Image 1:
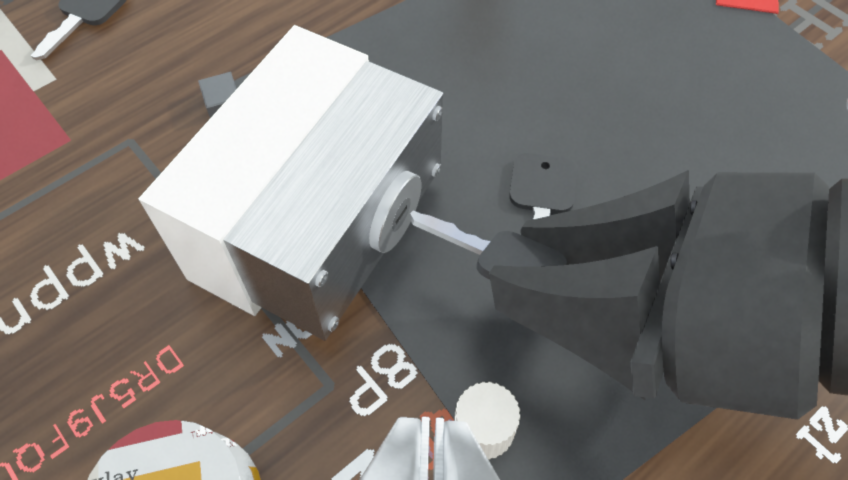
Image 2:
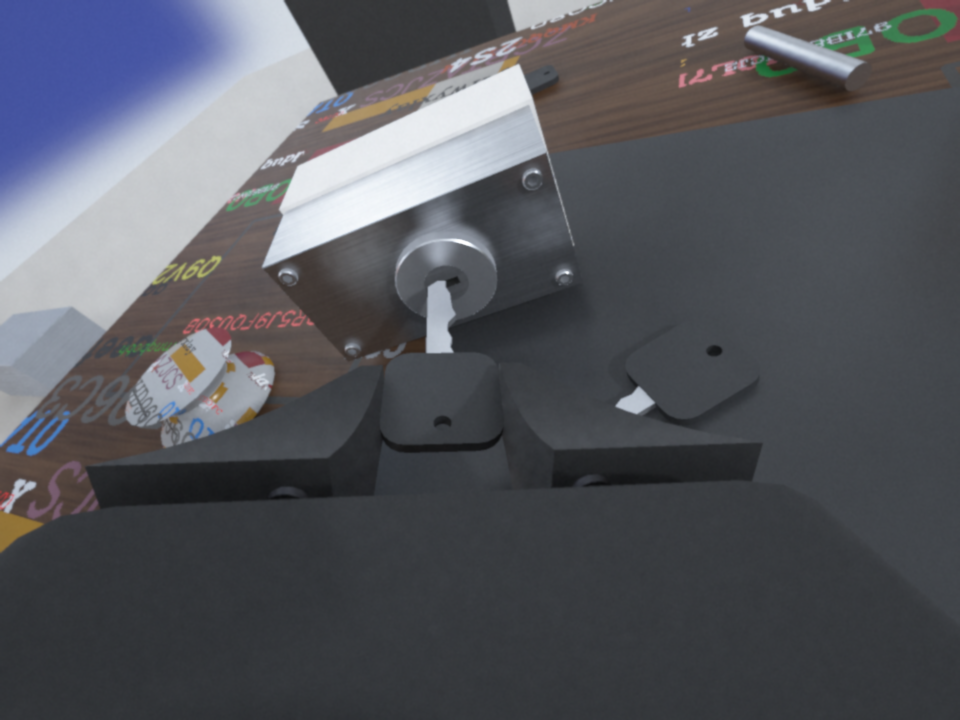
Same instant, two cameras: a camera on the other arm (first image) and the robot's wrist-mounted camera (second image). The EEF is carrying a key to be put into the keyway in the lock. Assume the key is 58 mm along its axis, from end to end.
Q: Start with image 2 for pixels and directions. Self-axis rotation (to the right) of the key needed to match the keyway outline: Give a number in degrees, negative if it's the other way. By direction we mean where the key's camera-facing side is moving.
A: -24

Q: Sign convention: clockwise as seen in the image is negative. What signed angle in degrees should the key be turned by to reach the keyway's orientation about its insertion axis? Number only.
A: 24

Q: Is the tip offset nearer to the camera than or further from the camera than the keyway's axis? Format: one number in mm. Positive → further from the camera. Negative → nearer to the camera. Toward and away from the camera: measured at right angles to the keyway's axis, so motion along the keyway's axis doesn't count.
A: -3

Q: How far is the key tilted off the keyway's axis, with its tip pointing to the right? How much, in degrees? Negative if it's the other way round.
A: 0

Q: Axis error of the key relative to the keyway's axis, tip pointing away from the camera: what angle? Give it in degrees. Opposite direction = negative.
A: 1

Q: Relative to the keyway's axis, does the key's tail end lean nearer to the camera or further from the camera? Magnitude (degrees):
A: 1 deg nearer
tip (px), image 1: [411, 214]
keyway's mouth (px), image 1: [401, 214]
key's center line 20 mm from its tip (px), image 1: [460, 236]
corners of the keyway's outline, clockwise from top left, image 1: [406, 204], [407, 208], [395, 225], [395, 221]
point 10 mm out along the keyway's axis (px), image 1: [425, 225]
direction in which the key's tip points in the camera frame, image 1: [-0.88, -0.40, 0.27]
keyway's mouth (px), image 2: [446, 283]
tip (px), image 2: [441, 283]
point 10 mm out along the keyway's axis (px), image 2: [447, 305]
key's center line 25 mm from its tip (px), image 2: [441, 341]
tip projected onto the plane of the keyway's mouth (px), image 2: [441, 275]
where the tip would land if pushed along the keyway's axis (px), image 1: [400, 209]
